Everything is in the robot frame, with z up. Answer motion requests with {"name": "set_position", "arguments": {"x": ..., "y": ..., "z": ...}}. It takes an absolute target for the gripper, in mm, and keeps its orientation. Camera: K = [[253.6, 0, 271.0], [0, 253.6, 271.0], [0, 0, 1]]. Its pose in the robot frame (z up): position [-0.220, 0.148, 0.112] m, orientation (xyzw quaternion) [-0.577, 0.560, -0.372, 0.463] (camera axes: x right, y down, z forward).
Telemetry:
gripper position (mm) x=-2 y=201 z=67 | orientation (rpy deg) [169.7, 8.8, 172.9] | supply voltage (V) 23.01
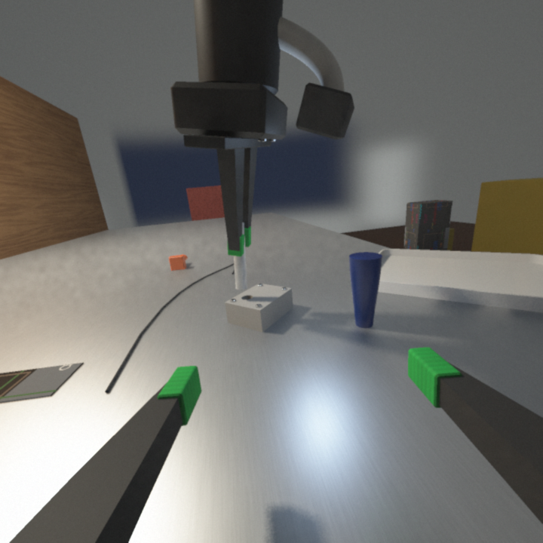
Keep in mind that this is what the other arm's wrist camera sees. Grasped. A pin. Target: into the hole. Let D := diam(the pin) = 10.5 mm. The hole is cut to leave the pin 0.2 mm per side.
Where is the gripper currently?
x=-2 y=201 z=67

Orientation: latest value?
[169.7, 8.8, 172.9]
